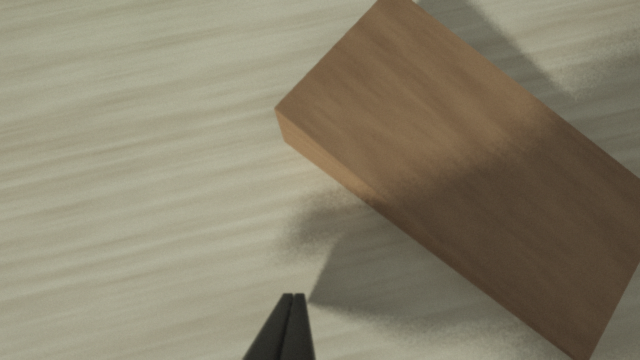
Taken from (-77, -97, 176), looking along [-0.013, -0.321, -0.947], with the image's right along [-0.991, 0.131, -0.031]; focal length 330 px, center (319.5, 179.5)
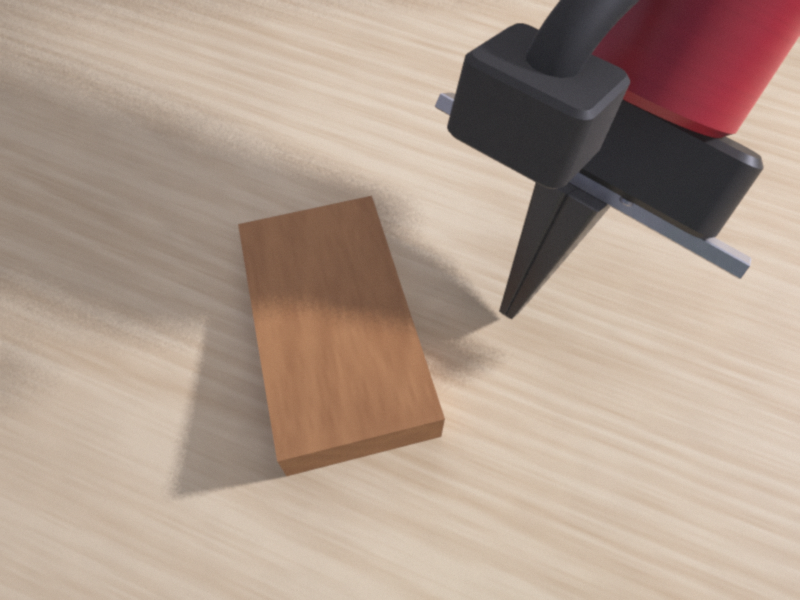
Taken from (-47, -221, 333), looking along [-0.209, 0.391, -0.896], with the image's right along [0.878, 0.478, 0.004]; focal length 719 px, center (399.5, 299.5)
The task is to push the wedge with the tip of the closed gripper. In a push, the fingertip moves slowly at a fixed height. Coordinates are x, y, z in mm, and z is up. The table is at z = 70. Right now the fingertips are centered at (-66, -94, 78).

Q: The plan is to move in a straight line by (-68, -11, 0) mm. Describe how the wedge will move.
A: It slides, and turns counterclockwise by about 20° (seen from above).

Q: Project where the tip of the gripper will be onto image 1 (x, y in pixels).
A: (521, 236)

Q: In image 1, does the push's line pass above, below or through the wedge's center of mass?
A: Below it
